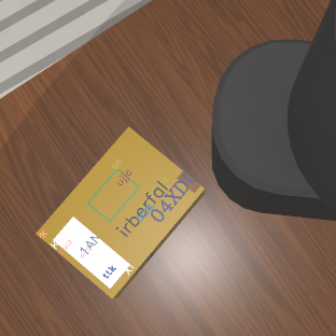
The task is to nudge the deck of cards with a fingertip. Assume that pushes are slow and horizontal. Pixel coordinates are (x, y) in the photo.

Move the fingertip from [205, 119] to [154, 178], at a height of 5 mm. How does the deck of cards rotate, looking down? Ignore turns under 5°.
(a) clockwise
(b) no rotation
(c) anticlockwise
b
